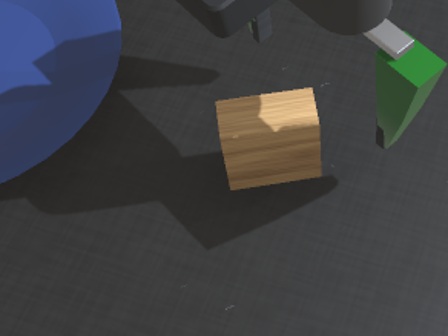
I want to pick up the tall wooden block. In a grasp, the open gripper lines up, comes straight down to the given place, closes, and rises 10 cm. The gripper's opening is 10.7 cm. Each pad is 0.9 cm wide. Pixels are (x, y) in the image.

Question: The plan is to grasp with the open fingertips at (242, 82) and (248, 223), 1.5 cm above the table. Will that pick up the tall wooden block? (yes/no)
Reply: yes
